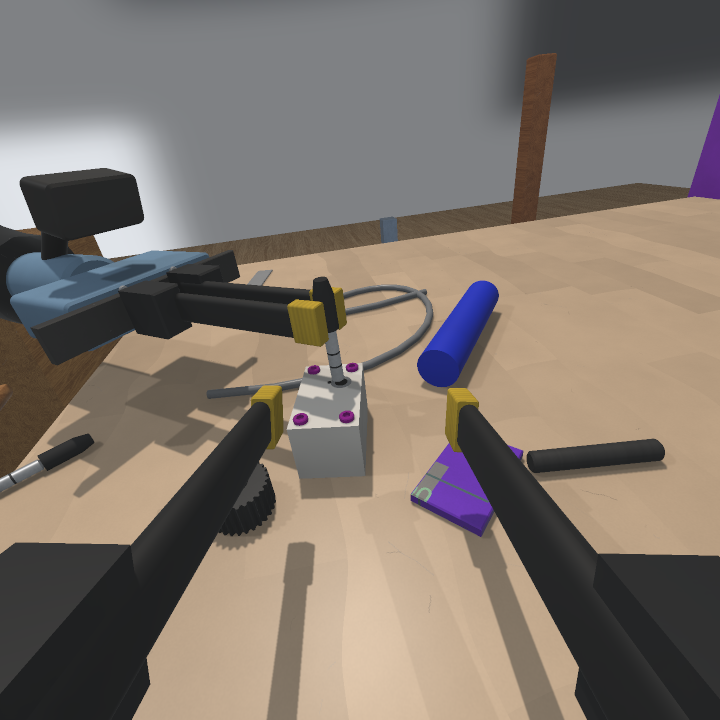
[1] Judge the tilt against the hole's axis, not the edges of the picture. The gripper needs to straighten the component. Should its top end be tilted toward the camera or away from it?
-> away
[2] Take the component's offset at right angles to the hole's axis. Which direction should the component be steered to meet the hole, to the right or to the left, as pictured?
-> It should be steered to the right.
